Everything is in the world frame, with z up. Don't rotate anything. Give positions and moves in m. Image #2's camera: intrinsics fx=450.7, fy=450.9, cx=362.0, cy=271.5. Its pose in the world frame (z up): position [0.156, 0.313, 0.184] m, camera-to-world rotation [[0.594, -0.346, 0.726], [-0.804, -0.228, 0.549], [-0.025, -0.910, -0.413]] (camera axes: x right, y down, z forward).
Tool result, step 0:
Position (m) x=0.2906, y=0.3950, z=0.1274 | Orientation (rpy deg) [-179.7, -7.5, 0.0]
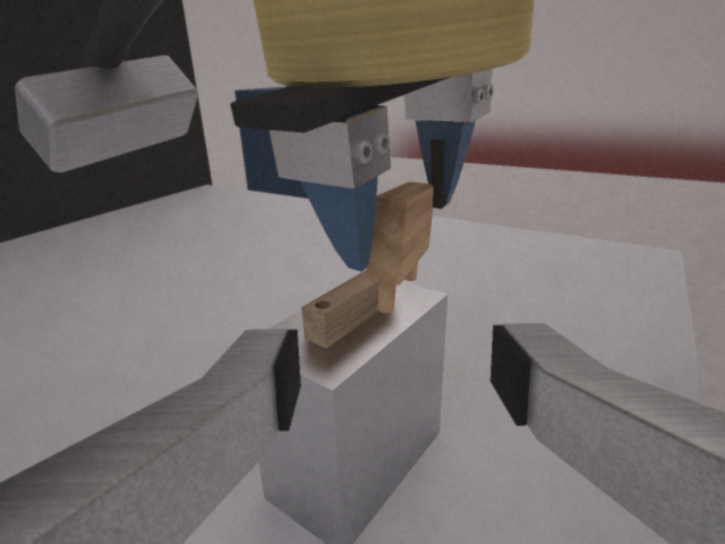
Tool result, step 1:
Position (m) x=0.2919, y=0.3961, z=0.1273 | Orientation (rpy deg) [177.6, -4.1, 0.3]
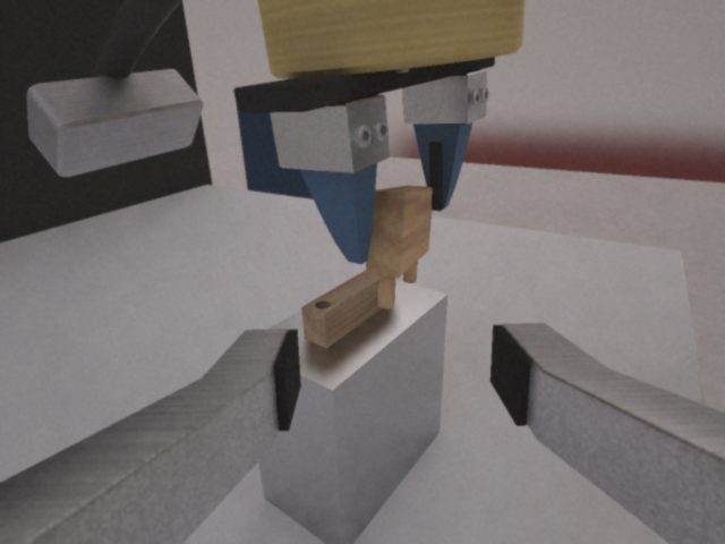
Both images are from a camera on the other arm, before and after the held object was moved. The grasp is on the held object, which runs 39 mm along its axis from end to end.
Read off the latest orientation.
[177.6, -4.1, 0.3]
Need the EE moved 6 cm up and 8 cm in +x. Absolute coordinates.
x=0.3719, y=0.3961, z=0.1873
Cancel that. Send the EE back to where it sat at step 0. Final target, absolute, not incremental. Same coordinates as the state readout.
x=0.2906, y=0.3950, z=0.1274
